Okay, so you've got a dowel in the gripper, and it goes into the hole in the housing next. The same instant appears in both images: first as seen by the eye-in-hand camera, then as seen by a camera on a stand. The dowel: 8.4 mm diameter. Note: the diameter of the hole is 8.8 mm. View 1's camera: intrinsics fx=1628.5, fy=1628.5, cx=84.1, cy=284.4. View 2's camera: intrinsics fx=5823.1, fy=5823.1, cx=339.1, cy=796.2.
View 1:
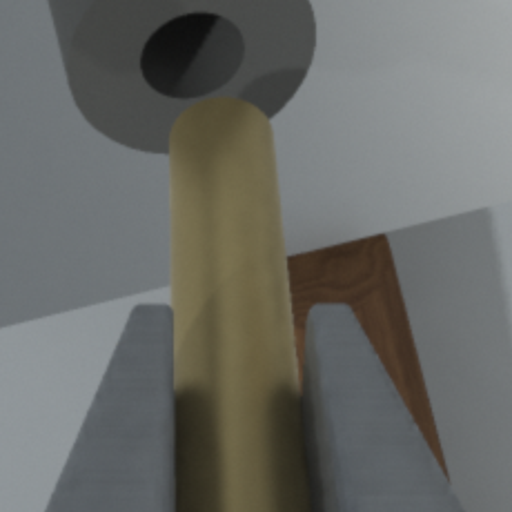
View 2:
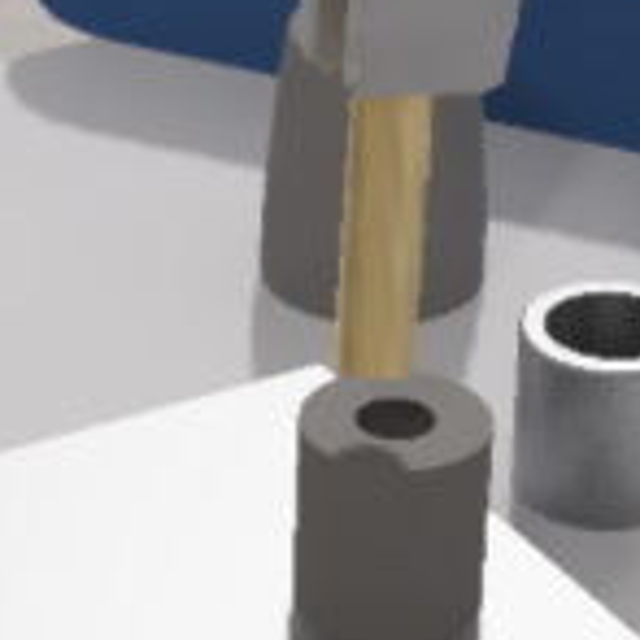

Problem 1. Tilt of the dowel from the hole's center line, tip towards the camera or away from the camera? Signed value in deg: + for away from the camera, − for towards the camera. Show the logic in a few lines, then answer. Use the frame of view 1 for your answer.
Tip at (221, 141)
30 mm back along its center line: (235, 394)
If it were straight, that would be at (317, 424)
The difference has a component of 44.9 px towards the camera
At about 9.35 px/mm, that's 44.9 / 9.35 = 4.8 mm
Its rear end leans asin(4.8 / 30) = 9° that way, so its tip points away from the camera
Answer: 9
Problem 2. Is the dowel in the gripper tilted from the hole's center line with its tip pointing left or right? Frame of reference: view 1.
right
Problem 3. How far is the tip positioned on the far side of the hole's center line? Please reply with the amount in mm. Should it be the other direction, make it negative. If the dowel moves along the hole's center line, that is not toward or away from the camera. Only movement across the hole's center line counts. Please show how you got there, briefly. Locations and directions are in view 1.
View 1: tip at (221, 141), hole at (192, 56)
View 2: tip at (373, 367), hole at (395, 418)
Let g be the gap along the axis, d the offset away from view 1's camera, and s the offset to the right in view 1
s ≈ 0.0 mm
In view 1 it looks 7.2 mm out along the axis: 0.63 g + 0.78 d = 7.2
In view 2 it looks 5.3 mm out along the axis: 0.86 g - 0.33 d - 0.39 s = 5.3
Solving: g = 7.4 mm, d = 3.2 mm
Answer: 3.2
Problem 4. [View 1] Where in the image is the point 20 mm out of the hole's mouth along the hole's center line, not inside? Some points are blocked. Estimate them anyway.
(248, 219)
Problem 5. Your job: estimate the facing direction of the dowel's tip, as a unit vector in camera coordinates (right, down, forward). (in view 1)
[0.03, -0.63, 0.78]
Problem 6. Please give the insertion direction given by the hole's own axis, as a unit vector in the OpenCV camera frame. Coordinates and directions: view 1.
[-0.16, -0.70, 0.70]
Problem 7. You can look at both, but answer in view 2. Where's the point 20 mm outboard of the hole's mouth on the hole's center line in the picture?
(402, 252)
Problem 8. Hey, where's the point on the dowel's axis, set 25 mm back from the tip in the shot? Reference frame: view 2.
(389, 135)
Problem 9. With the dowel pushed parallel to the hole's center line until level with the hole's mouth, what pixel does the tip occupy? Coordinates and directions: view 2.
(370, 427)
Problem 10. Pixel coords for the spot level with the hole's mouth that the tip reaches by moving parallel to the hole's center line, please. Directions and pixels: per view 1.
(202, 85)
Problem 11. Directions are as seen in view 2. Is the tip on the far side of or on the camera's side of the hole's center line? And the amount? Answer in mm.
camera's side, 2.1 mm
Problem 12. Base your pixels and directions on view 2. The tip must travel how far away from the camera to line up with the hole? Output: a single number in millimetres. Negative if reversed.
2.1
